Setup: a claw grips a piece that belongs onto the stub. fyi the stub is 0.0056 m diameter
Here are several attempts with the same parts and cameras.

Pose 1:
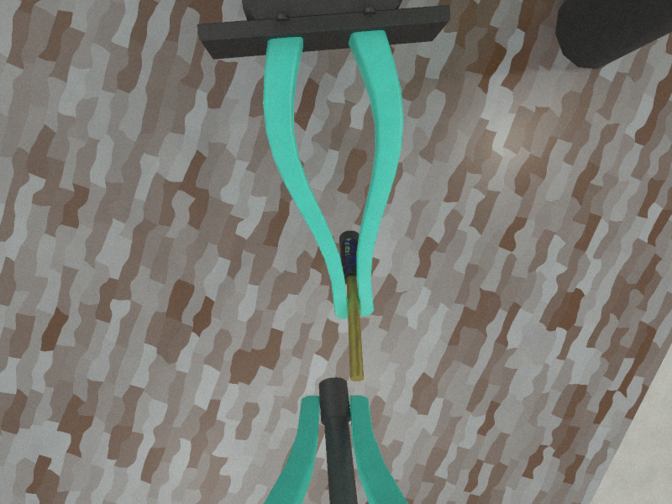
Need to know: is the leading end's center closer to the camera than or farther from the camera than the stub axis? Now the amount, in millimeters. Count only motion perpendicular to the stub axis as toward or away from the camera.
Closer, 13.3 mm
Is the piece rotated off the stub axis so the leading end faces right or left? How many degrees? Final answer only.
Left, 5 degrees

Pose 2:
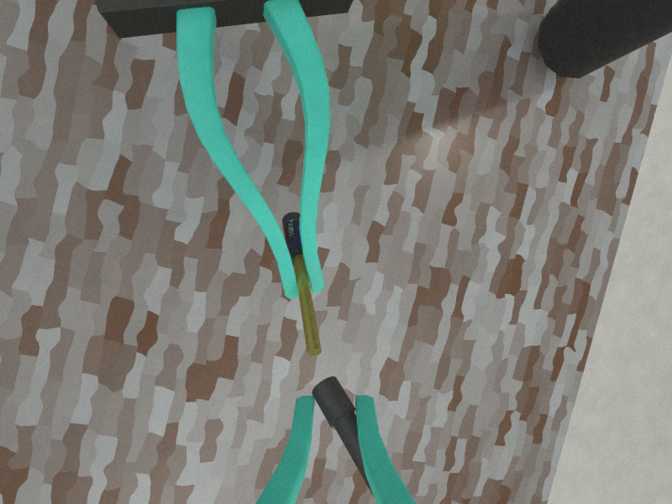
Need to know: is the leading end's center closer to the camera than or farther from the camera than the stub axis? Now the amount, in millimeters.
Farther, 0.9 mm
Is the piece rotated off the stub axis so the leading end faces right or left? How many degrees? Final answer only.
Left, 21 degrees

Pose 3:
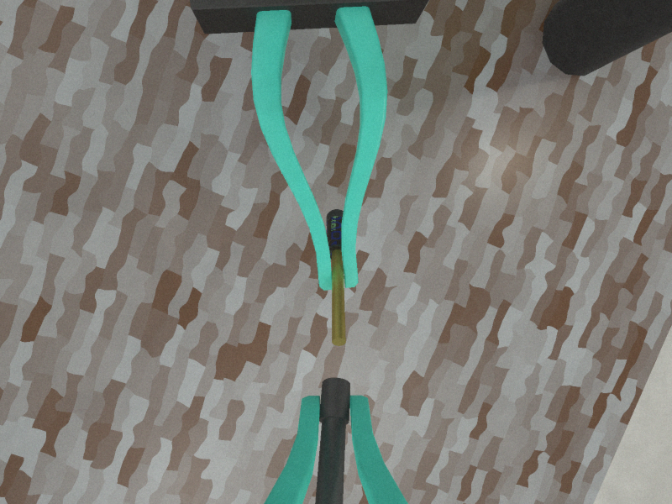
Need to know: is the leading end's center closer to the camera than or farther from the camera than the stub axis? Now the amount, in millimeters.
Farther, 0.4 mm
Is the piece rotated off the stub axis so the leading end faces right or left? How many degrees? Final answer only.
Right, 4 degrees
